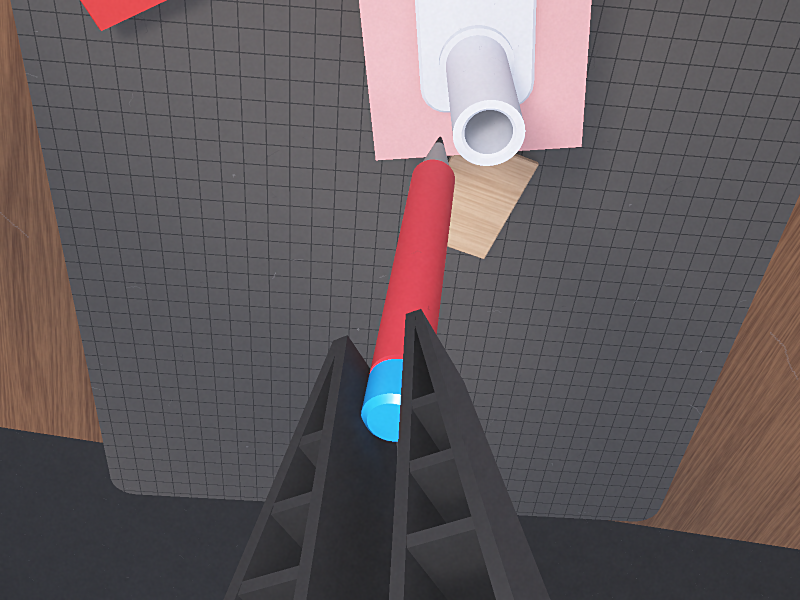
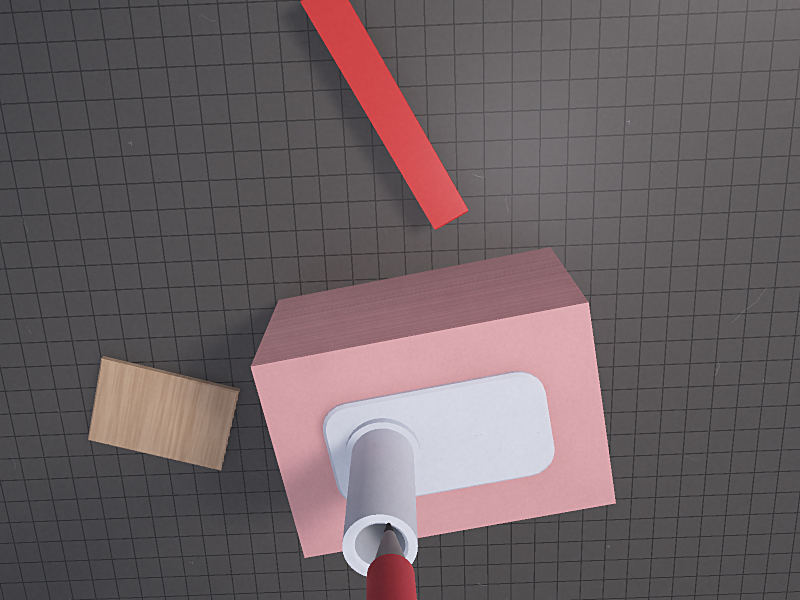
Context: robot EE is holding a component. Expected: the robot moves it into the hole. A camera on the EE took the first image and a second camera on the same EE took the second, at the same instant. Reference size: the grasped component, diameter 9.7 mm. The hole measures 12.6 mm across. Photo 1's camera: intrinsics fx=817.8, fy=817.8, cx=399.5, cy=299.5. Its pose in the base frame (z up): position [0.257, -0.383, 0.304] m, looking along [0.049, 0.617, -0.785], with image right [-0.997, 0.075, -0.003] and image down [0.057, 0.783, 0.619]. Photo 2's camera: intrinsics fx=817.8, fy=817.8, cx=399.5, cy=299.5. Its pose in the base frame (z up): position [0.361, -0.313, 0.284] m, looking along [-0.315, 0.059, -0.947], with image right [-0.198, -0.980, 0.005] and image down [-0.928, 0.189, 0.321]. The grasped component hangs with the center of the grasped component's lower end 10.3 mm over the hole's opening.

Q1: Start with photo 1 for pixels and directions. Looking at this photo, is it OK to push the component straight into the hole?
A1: Not yet. Tilt the component's tail end 6 deg right and 3 deg to the far side, pivoting on its leading end. Move the component 12 mm right and 6 mm to the far side. Then push it straight in.
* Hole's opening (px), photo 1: x=488, y=133
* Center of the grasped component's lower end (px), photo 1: x=440, y=138
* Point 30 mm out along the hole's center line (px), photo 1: x=499, y=194
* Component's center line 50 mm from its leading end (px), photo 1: x=422, y=246
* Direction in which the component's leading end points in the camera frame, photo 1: [0.11, -0.58, 0.80]
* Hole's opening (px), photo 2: x=380, y=547
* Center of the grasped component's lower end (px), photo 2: x=388, y=524
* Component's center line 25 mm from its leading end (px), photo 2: x=391, y=584
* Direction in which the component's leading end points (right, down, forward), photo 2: [-0.03, -0.21, 0.98]
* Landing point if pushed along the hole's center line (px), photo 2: x=389, y=499
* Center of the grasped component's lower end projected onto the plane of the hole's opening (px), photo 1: x=438, y=119
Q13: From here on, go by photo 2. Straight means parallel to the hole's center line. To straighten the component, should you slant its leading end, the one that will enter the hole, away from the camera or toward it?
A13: toward
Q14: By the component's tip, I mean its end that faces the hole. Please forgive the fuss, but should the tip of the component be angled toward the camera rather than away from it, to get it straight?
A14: Yes
